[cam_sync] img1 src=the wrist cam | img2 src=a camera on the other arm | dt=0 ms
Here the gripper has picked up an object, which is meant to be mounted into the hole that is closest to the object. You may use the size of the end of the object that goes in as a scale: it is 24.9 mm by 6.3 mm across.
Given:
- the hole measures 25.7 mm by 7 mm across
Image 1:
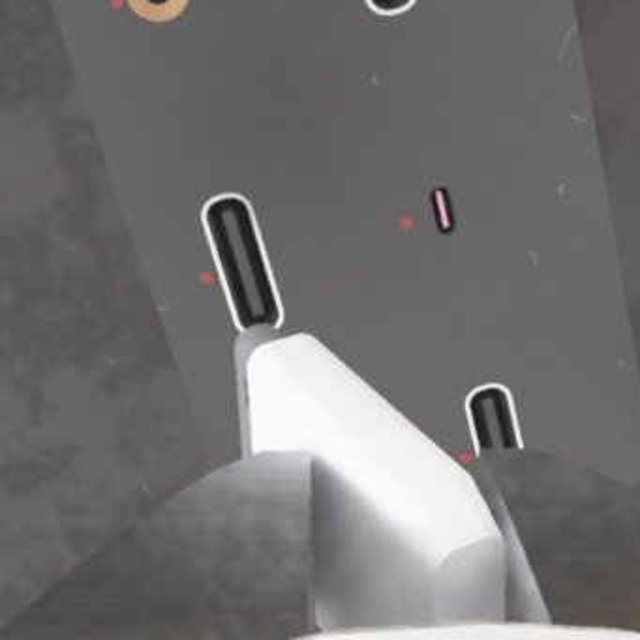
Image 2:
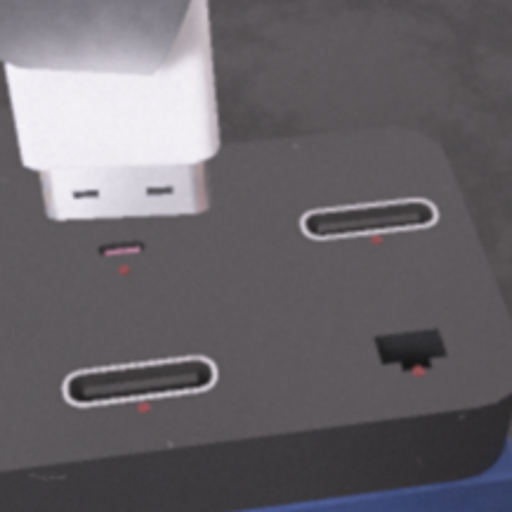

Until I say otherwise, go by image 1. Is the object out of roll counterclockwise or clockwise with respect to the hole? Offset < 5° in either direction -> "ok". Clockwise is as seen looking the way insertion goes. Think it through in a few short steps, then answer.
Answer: Across its tip, its midline runs from [238, 418] to [282, 404]
Matched to the hole, that would run from [239, 422] to [282, 400]
So it's rolled about 13° clockwise
=> clockwise
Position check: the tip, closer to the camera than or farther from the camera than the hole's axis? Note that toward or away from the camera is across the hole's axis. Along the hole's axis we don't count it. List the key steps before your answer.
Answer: Image 1: tip at [261, 411], hole at [243, 266]
Image 2: tip at [129, 210], hole at [140, 381]
Let g be the gap along the axis, d the offset away from image 1's camera, and s the offset to the right in image 1
s ≈ 0.7 mm
In image 1 it looks 18.8 mm out along the axis: 0.47 g + 0.88 d = 18.8
In image 2 it looks 25.2 mm out along the axis: 0.68 g - 0.14 d + 0.72 s = 25.2
Solving: g = 36.7 mm, d = 1.8 mm
=> farther
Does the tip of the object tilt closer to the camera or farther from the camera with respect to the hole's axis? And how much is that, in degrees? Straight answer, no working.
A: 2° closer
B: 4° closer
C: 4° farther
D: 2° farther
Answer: C
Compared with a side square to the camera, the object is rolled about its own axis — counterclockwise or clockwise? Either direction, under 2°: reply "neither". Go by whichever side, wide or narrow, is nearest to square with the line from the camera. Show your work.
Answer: Across its tip, its midline runs from [238, 418] to [282, 404]
Square to the camera, that would run from [243, 428] to [278, 394]
So it's rolled about 32° clockwise
=> clockwise
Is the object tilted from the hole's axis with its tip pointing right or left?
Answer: left
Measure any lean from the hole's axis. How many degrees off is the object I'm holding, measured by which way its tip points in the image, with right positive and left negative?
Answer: -21°
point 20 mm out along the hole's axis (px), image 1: [248, 331]
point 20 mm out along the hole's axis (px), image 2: [128, 296]
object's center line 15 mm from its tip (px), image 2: [115, 106]
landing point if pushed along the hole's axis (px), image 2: [151, 378]
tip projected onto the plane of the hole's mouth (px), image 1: [248, 276]
